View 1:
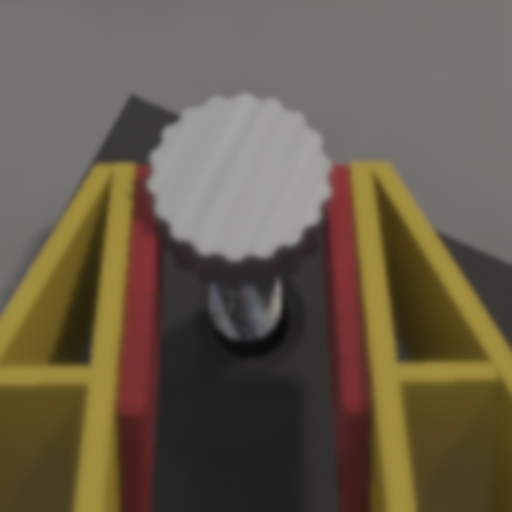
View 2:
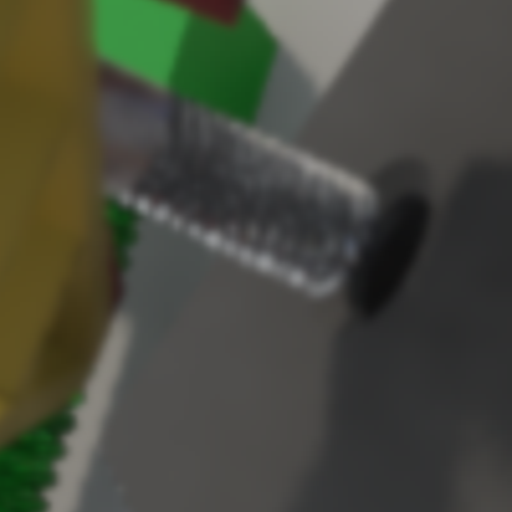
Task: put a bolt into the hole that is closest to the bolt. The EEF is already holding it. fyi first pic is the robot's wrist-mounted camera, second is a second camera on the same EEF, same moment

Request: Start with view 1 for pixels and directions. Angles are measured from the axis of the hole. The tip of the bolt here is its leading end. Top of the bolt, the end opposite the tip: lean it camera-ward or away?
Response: Camera-ward

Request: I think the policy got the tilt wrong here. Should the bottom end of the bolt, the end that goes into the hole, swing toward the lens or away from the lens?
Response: away

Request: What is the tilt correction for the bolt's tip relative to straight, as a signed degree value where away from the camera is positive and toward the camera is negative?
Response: +4°
